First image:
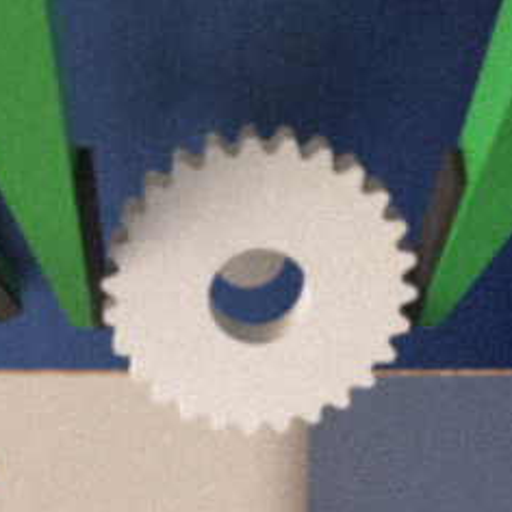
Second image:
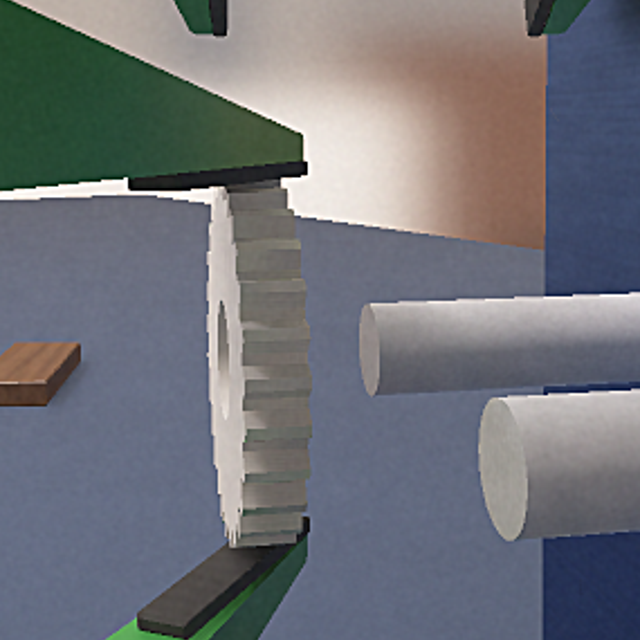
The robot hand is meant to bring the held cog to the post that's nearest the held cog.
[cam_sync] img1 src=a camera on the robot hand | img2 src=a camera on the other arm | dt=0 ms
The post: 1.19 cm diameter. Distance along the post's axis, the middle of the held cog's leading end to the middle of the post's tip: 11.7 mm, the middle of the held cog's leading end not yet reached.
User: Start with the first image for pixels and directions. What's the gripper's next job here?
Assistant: It's lined up and straight, so slide it straight on.
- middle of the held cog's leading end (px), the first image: (255,279)
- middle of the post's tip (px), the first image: (249,252)
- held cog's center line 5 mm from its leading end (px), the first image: (257,291)
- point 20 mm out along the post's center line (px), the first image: (256,300)
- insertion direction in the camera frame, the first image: [0.00, -0.55, 0.84]
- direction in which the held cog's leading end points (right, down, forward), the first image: [0.00, -0.54, 0.84]
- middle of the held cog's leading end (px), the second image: (280,356)
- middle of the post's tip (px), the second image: (369,349)
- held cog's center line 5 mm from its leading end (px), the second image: (241,358)
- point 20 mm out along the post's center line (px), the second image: (215,356)
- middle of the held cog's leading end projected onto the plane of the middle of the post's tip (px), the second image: (369,352)
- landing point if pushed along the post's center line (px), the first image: (251,252)
